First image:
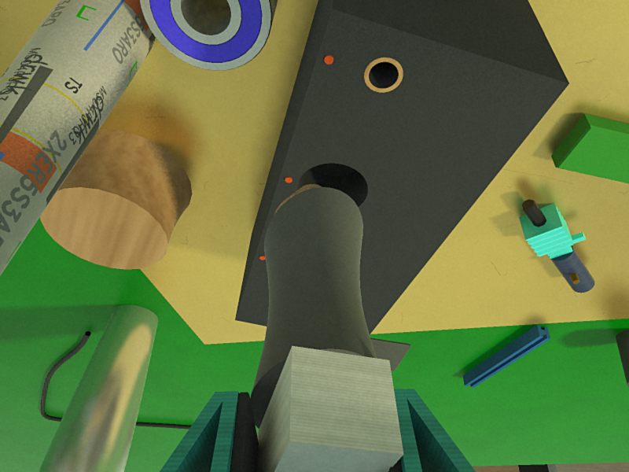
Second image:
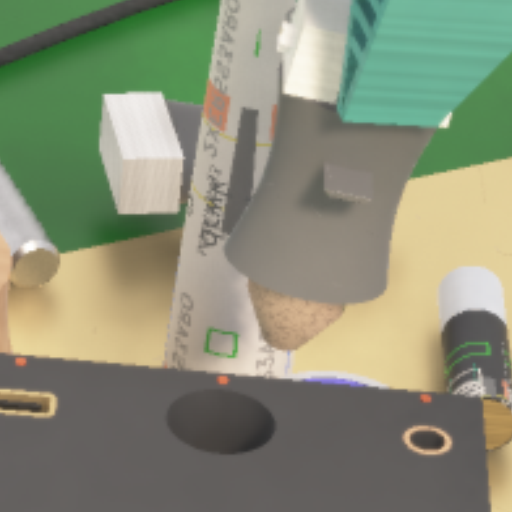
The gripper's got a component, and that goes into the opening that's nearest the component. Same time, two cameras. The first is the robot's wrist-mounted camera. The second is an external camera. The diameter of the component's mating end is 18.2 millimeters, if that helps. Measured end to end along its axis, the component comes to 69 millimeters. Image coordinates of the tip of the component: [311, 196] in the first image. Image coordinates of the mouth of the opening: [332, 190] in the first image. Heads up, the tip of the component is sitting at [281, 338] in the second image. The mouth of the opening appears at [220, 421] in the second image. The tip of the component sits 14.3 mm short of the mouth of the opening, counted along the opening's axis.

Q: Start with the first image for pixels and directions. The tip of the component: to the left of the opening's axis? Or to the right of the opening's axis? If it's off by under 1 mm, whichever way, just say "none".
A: Left
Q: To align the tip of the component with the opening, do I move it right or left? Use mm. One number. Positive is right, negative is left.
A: +5.3
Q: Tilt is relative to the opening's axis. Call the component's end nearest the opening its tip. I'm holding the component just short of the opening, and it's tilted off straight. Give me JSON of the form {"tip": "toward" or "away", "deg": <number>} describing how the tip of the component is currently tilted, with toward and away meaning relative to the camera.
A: {"tip": "away", "deg": 8.1}
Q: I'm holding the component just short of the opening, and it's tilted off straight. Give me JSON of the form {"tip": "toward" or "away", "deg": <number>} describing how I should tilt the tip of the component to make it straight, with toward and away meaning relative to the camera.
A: {"tip": "toward", "deg": 8.1}
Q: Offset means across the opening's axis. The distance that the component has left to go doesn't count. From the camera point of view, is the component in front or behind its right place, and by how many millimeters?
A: In front, 11.3 mm
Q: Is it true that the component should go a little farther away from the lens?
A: Yes
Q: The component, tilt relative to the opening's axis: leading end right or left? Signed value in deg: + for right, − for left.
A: -4.1
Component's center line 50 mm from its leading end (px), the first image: [315, 372]
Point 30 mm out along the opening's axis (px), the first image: [327, 275]
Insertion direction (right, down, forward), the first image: [0.07, -0.77, 0.64]
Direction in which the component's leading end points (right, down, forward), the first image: [-0.01, -0.67, 0.74]
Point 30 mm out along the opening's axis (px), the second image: [236, 285]
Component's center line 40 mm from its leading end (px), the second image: [340, 161]
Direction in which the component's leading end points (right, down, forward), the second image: [-0.20, 0.78, 0.60]
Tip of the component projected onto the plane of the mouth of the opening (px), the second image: [273, 401]
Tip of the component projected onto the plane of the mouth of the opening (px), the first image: [315, 158]
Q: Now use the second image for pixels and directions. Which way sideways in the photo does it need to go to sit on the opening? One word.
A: left
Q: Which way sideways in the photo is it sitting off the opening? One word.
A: right
